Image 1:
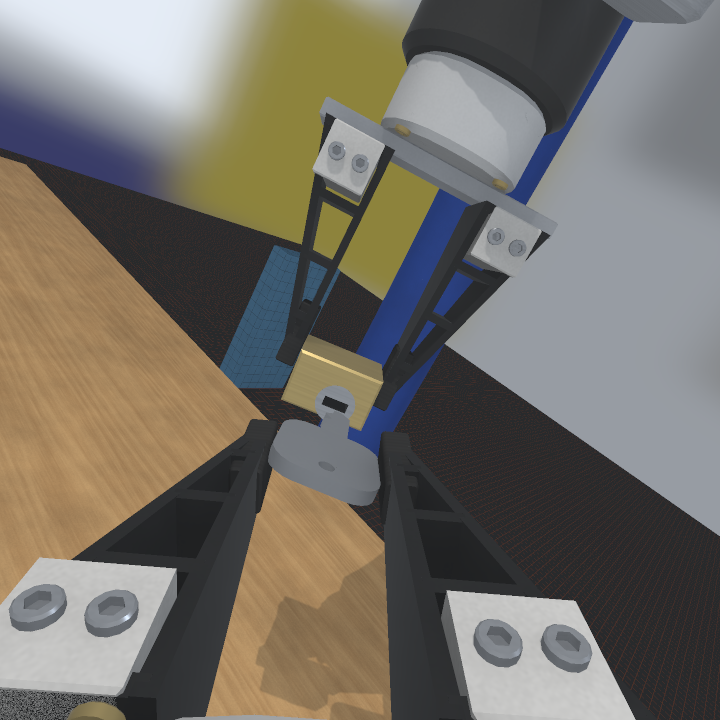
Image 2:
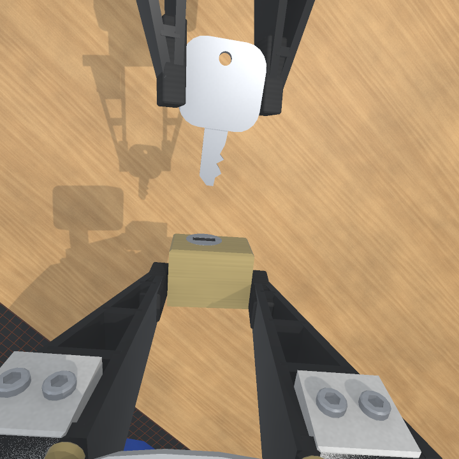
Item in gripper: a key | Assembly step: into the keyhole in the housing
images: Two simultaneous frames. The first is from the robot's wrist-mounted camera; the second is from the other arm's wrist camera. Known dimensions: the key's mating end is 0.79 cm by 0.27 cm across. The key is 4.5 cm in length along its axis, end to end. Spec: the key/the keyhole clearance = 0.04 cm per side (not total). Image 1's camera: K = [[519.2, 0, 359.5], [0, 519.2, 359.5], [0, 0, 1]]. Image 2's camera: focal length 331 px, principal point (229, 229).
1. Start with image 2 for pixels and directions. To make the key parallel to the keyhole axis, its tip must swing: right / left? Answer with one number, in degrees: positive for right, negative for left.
2.7
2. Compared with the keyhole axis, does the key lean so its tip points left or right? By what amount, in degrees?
Left, 2.7°
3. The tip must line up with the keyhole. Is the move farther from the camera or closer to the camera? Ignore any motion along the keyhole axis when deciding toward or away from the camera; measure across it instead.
Farther
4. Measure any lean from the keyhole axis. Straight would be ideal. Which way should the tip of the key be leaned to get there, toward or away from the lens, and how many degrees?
Toward the lens, 3.3°
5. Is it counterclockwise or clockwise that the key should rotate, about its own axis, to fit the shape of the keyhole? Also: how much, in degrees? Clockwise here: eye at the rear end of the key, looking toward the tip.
Counterclockwise, 0.2°
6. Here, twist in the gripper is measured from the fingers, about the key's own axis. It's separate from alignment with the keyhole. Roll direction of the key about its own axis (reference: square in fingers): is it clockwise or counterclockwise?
Clockwise
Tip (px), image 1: (336, 415)
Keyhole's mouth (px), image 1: (335, 404)
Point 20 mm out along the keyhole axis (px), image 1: (331, 428)
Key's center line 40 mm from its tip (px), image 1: (323, 473)
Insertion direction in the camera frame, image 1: [0.01, -0.29, 0.96]
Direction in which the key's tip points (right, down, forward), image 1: [0.03, -0.22, 0.98]
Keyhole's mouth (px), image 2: (204, 239)
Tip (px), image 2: (209, 184)
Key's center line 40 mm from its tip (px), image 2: (225, 59)
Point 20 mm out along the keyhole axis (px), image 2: (207, 188)
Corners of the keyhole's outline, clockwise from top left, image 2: (192, 237), (215, 238), (215, 241), (192, 240)
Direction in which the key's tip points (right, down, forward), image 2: [-0.14, 0.93, 0.34]
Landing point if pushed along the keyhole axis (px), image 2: (205, 244)
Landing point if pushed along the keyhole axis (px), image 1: (339, 390)
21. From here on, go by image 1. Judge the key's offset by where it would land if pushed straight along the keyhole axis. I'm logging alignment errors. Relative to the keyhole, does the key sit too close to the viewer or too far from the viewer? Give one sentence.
It sits too close to the viewer.
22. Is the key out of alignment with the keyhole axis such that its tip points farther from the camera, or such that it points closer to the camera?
Farther
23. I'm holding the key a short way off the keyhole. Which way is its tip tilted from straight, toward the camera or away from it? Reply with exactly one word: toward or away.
away
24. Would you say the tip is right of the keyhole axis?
Yes
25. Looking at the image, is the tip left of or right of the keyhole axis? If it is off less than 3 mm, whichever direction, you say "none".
none
